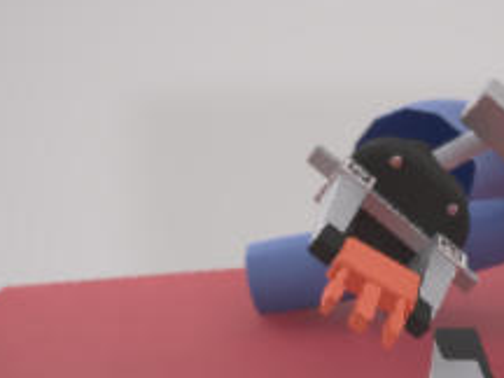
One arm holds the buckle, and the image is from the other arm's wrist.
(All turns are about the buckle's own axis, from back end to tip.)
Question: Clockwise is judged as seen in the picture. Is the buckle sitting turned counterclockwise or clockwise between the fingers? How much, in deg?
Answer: Counterclockwise, 10 deg
